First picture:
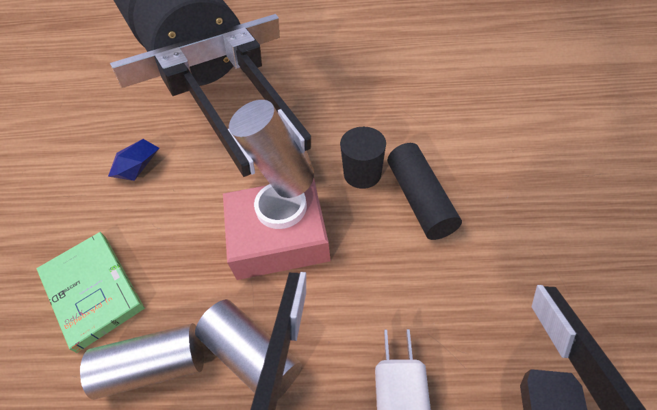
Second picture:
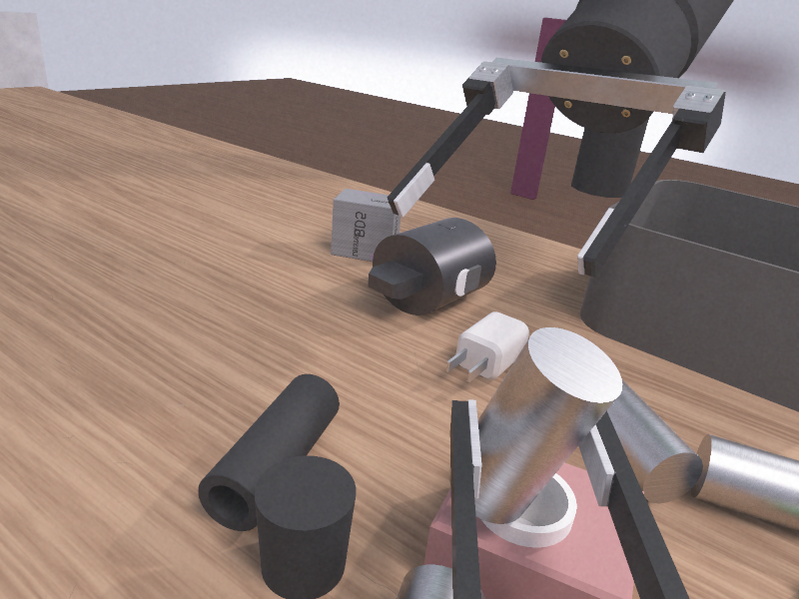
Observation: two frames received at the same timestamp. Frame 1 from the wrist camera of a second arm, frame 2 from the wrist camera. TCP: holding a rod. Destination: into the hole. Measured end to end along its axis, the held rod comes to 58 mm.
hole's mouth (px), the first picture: (279, 201)
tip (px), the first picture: (294, 180)
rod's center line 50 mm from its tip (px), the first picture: (257, 127)
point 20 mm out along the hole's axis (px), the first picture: (275, 182)
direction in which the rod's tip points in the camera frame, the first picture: [0.34, 0.55, 0.76]
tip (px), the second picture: (488, 484)
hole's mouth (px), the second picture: (526, 493)
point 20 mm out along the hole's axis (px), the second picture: (538, 447)
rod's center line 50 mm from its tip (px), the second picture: (561, 382)
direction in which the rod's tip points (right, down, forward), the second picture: [-0.32, 0.75, 0.58]
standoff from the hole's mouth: 6 mm
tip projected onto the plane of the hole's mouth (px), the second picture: (485, 499)
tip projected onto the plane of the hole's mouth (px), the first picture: (295, 186)

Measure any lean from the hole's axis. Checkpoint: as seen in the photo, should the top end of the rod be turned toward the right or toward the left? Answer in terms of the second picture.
left

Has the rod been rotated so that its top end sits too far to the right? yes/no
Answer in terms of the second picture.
yes

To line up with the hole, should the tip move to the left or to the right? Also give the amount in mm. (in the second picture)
right, 13 mm

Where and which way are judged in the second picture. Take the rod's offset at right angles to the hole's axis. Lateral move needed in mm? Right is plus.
13 mm

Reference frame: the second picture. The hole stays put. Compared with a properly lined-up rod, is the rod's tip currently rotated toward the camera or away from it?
The tip is rotated 6° away from the camera.

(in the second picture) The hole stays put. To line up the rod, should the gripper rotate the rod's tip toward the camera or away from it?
Rotate the tip 6° toward the camera.

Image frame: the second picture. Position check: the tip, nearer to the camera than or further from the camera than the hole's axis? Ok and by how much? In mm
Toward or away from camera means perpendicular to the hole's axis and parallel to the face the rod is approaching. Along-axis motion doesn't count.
nearer, 9 mm

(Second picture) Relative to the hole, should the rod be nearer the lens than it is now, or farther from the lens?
Farther

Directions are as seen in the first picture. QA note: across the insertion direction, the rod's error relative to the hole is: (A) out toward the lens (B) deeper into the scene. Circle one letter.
B

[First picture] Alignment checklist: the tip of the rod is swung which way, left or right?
right
